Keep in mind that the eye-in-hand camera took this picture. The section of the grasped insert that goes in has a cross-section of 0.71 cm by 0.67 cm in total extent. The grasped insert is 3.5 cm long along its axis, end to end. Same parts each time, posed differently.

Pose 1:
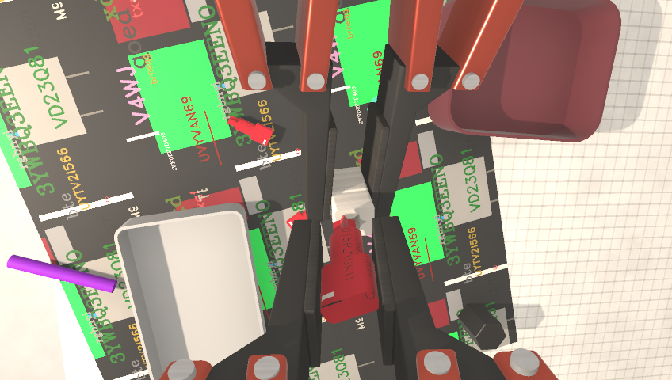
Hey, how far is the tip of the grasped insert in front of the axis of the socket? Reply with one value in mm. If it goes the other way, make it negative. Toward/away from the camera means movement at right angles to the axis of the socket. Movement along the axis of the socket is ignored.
1.8
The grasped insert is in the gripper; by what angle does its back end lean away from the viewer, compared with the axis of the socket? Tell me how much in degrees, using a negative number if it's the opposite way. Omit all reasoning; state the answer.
-8
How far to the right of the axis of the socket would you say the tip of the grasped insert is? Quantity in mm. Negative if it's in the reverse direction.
-3.3
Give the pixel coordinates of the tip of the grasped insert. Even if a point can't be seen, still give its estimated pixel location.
(344, 223)

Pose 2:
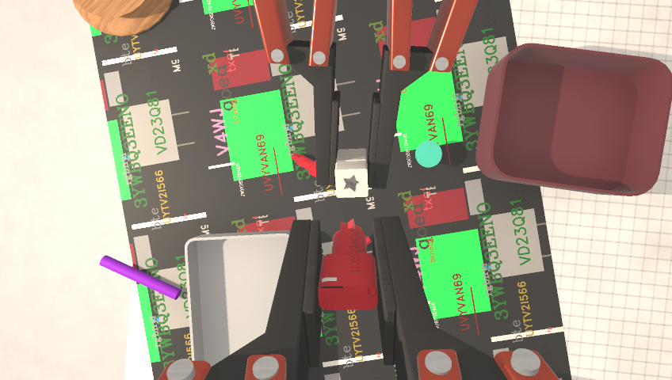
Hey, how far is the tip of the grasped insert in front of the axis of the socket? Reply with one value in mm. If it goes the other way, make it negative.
0.0
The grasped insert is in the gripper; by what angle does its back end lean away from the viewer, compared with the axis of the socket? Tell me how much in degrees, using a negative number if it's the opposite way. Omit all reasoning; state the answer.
-2
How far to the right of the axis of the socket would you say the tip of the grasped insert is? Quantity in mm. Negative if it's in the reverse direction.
0.0
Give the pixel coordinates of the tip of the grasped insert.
(350, 227)

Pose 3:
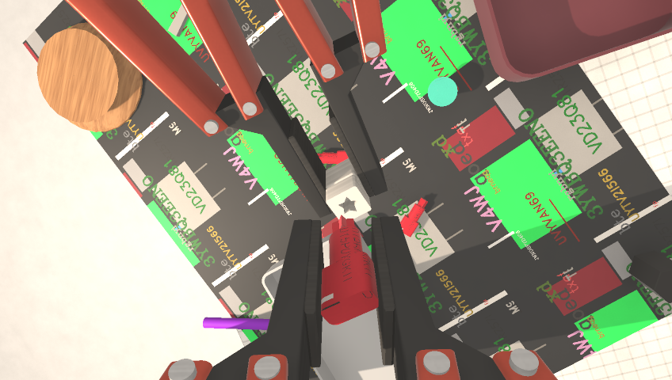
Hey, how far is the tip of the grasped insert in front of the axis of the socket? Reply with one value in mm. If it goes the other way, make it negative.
6.1
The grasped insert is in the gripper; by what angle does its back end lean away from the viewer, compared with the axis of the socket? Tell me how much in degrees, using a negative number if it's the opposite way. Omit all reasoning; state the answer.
0
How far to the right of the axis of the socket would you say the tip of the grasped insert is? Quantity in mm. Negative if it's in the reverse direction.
-2.3
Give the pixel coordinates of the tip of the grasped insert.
(343, 223)

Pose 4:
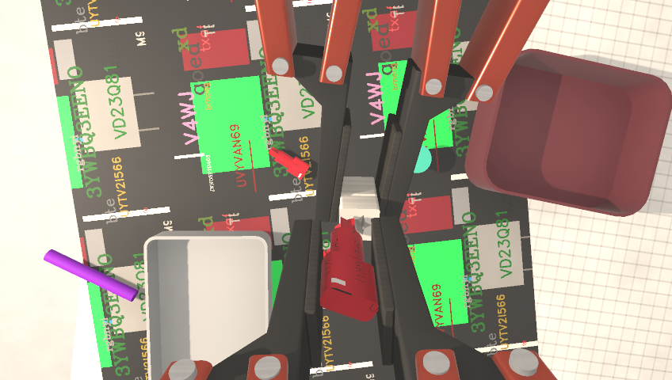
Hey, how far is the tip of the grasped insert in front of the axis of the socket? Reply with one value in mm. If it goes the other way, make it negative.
1.6
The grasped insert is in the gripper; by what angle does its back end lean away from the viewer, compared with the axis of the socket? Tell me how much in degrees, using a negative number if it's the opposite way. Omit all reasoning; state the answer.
0
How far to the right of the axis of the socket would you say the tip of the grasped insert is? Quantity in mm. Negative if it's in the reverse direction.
-4.3
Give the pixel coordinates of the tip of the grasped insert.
(346, 224)

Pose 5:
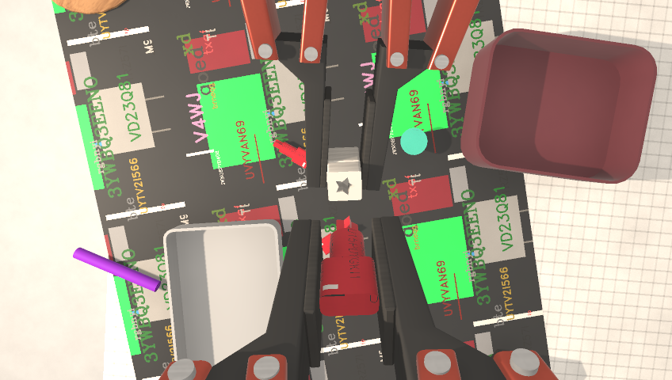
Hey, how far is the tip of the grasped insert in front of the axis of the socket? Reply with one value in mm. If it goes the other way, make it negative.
0.0
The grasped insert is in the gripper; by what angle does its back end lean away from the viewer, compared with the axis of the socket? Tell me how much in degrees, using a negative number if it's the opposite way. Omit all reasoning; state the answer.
0
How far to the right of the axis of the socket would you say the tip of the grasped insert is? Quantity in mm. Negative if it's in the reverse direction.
0.0
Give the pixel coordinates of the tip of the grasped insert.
(346, 224)

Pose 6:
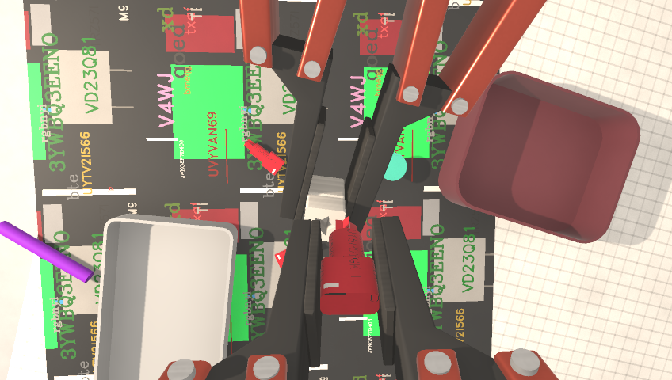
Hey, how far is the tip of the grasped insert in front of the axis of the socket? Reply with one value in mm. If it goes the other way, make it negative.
0.3
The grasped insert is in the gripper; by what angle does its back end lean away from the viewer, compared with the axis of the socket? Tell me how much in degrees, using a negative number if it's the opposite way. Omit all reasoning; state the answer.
-1
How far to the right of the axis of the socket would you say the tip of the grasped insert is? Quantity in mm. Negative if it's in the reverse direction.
6.8
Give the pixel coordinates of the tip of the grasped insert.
(344, 225)

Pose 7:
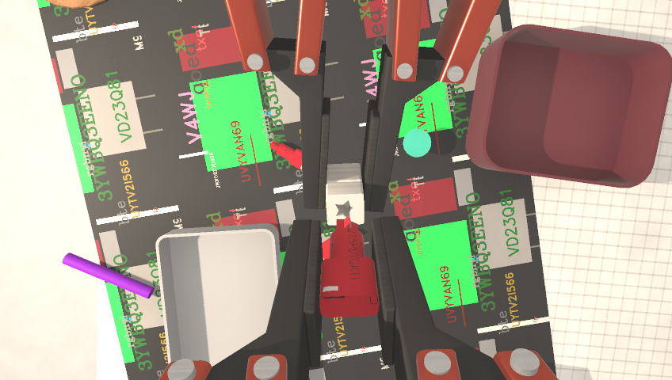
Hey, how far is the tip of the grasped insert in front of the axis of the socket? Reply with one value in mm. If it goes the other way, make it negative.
0.1
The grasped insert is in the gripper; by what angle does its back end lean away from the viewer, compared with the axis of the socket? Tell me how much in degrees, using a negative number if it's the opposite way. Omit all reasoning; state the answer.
0
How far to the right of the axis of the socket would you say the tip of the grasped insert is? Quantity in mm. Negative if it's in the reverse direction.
0.1
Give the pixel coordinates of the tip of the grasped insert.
(345, 224)

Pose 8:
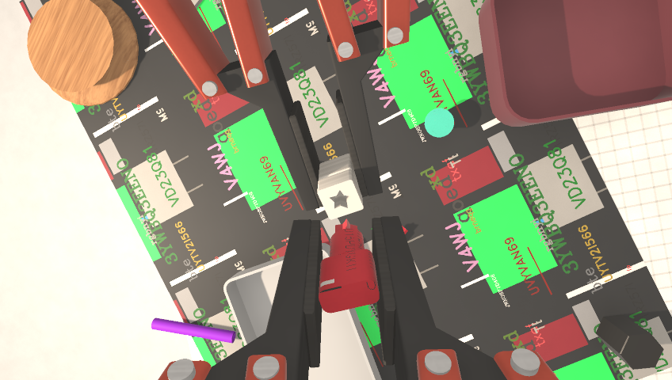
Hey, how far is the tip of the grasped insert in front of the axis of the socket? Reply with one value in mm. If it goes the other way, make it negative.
-4.2
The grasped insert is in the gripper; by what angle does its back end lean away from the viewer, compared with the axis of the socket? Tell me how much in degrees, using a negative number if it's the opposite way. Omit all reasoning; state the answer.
-5
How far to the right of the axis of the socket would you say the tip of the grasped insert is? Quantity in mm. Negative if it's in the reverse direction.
1.6
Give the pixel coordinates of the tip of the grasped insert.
(346, 228)
